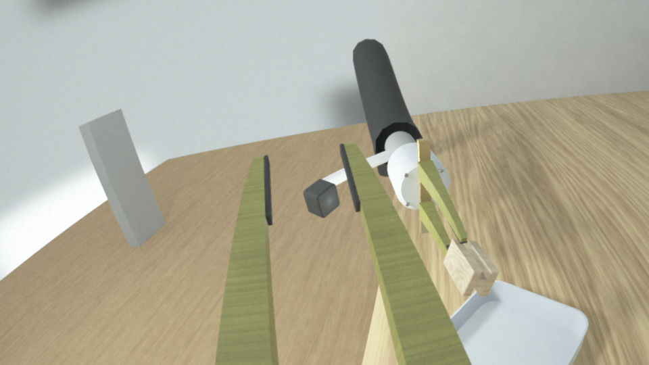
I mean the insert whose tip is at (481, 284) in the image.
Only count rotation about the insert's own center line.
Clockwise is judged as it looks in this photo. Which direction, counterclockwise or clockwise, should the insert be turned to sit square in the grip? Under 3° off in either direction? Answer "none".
Counterclockwise
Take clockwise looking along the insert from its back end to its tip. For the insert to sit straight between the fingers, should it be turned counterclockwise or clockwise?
Clockwise
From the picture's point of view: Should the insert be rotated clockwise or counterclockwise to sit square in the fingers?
Counterclockwise
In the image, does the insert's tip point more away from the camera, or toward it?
Toward
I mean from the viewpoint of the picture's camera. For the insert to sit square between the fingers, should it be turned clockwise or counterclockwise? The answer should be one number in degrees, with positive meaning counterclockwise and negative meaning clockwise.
18.2
